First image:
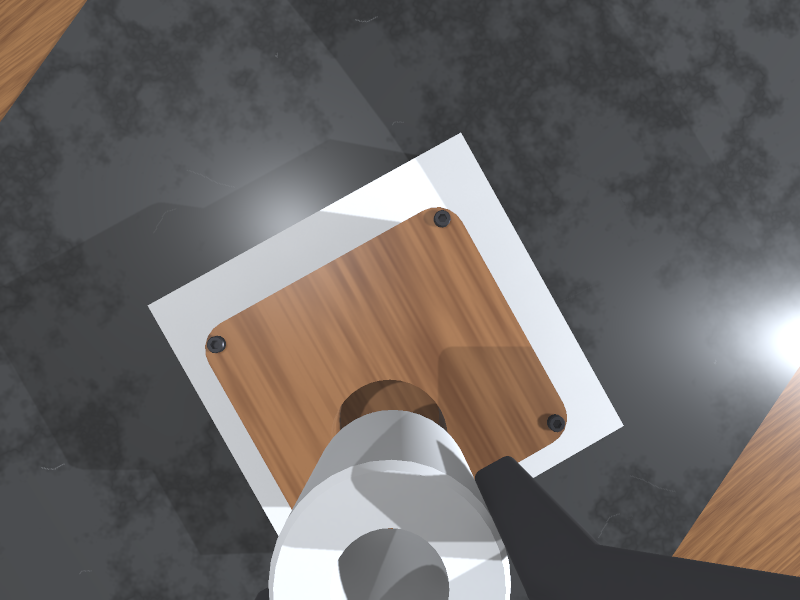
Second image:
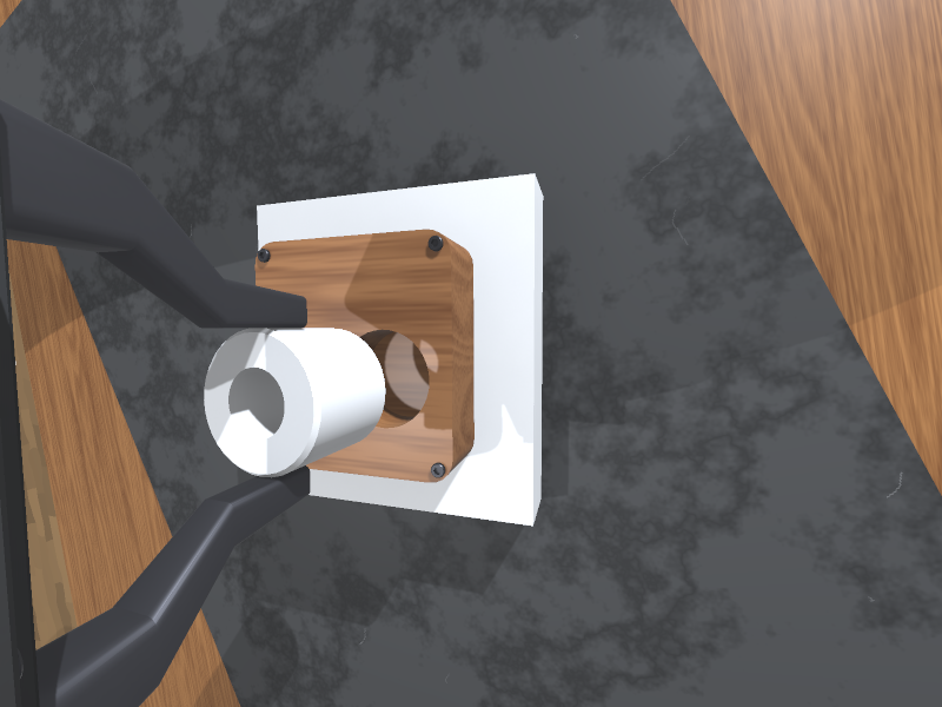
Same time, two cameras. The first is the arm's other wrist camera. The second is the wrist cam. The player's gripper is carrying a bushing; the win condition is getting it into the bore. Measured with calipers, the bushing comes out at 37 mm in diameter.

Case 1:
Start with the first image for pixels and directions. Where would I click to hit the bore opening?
(389, 438)
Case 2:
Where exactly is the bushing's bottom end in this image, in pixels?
(392, 489)
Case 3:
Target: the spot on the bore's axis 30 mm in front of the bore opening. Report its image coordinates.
(388, 489)
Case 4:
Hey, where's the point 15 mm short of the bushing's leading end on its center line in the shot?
(391, 530)
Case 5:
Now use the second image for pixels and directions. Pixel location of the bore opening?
(383, 379)
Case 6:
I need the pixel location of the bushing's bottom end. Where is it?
(333, 387)
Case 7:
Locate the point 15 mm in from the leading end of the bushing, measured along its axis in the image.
(297, 395)
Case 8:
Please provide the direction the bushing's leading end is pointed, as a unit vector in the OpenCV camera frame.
[0.33, -0.05, 0.94]
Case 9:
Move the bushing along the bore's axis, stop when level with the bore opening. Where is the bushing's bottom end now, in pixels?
(383, 376)
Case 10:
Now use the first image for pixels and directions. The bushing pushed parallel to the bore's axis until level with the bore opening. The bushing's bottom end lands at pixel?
(392, 436)
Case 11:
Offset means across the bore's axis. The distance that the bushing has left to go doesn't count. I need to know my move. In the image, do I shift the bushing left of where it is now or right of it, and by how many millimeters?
Left of it, 1 mm
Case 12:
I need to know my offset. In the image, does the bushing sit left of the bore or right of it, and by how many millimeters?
Right of it, 1 mm
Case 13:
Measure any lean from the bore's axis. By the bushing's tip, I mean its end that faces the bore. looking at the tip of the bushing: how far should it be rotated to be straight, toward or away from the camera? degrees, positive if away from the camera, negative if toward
-3°
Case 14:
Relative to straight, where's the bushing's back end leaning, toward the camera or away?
It's leaning toward the camera.
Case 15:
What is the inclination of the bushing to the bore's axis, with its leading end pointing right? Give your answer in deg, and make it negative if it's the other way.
+1
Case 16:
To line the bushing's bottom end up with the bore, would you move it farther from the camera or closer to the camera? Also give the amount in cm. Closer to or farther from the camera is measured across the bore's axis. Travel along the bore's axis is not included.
0.1 cm farther
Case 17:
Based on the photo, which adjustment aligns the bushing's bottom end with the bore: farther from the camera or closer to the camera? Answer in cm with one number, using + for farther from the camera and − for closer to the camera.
+0.1
